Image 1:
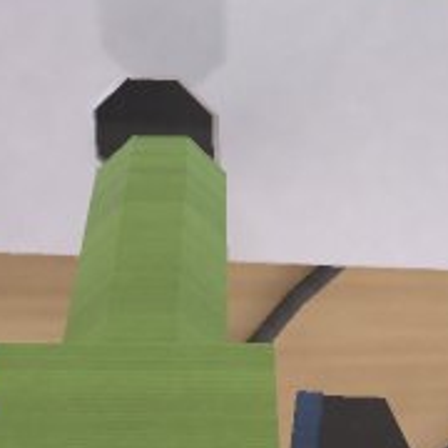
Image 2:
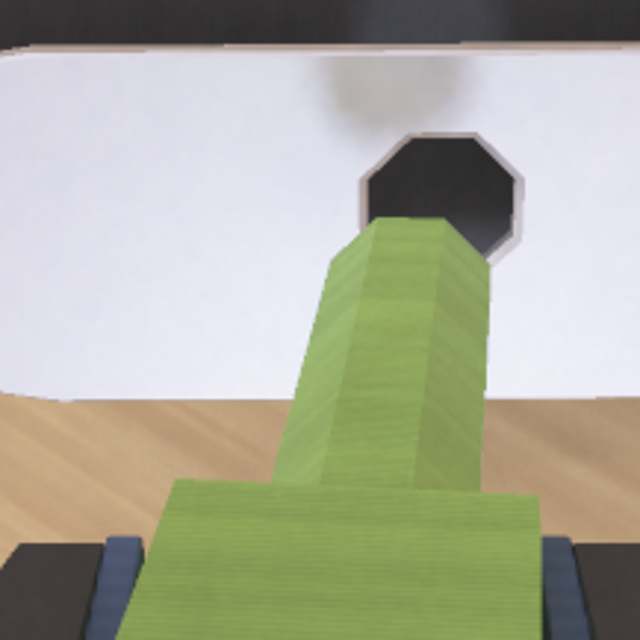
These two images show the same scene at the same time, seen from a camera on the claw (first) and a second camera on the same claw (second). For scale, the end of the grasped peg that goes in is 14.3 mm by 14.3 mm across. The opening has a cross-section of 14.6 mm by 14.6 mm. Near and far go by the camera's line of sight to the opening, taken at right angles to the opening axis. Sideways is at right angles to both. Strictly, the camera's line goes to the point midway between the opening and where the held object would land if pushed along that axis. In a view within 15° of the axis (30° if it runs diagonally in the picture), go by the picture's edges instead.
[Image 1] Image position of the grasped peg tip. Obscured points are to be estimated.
(163, 192)

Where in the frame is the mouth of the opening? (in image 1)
(153, 138)

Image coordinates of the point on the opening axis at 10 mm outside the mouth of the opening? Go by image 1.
(141, 164)

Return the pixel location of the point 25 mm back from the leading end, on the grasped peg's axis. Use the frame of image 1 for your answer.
(154, 288)

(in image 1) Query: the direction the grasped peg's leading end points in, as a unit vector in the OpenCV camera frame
[-0.17, -0.48, 0.86]

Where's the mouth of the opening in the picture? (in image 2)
(441, 210)

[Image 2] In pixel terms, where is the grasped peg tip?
(411, 288)

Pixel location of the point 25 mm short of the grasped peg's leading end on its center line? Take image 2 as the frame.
(391, 410)

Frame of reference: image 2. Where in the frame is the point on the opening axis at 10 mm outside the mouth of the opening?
(446, 250)

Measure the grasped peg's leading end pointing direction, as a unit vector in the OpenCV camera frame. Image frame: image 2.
[0.09, -0.44, 0.89]

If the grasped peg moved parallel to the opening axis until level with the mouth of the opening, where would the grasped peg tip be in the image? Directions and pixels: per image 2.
(405, 209)

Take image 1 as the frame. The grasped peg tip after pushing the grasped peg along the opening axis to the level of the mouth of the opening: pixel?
(182, 141)

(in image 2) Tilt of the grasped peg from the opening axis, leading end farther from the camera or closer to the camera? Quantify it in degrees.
3 deg farther

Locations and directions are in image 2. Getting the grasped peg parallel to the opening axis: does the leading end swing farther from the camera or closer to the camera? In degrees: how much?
3 deg closer

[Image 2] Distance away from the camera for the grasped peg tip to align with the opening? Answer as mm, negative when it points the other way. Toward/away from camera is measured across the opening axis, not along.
+0.5

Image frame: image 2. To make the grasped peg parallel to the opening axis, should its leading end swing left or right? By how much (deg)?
5 deg left

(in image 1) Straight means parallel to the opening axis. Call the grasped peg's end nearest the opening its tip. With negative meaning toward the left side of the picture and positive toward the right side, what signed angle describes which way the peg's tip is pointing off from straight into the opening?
-6°

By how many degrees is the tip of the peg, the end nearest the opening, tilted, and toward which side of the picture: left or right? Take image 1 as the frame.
6° to the left
